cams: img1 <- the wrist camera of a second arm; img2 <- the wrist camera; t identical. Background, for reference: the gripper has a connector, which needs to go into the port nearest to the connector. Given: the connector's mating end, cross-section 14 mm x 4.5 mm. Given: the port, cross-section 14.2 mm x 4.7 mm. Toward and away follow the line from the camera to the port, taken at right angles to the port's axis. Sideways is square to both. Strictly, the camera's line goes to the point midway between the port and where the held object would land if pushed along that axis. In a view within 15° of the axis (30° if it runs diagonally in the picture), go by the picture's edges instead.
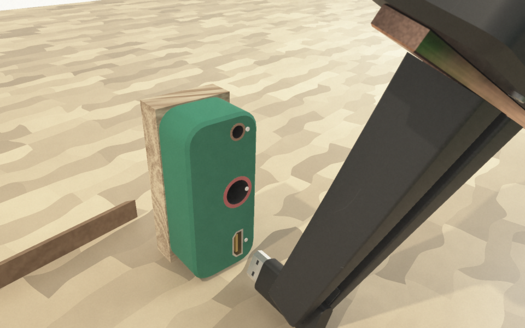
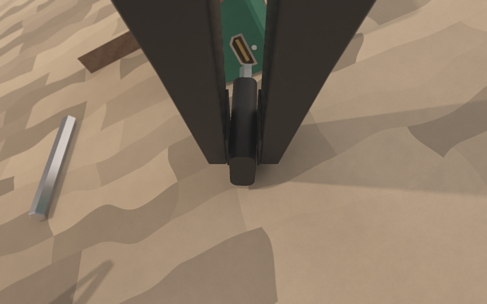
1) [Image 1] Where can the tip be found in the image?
x=253, y=262
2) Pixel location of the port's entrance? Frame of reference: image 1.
x=237, y=243
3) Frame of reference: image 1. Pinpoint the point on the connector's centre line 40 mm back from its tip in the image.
x=312, y=315
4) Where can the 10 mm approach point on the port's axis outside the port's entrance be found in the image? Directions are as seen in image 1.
x=250, y=254
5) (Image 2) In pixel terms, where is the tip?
x=245, y=77
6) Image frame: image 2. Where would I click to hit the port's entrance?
x=242, y=51
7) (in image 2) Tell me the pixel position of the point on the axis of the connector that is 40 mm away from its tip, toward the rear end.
x=242, y=158
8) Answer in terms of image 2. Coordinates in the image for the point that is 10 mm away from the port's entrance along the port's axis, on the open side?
x=242, y=67
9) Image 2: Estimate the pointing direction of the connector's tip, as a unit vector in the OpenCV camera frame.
[0.03, -0.78, 0.63]
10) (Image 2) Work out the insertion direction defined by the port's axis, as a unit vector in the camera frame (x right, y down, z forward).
[0.01, -0.77, 0.63]
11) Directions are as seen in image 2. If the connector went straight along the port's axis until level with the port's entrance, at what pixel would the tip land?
x=245, y=58
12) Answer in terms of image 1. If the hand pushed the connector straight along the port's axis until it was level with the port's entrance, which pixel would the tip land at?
x=237, y=249
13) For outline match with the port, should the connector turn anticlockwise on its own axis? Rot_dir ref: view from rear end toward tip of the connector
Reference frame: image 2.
yes
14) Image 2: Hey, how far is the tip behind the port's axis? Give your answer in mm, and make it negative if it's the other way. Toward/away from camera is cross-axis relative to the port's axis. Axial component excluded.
3.2
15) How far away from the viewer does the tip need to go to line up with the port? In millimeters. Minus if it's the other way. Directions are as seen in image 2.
-3.2
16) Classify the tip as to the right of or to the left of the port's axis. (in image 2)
right
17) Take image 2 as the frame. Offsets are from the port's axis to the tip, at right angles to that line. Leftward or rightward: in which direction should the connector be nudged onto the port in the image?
Leftward
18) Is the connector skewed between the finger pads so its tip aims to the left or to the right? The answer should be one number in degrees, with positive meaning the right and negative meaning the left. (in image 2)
2
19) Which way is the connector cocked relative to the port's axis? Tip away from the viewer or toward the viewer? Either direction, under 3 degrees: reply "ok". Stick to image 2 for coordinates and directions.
ok
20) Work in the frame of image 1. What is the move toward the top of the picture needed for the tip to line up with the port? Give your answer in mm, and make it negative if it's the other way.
2.1
